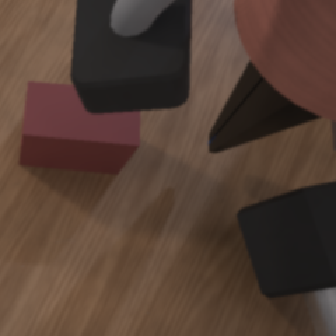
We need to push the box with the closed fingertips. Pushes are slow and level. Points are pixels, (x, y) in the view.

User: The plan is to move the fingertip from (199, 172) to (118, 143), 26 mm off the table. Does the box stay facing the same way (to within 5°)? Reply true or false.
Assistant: true
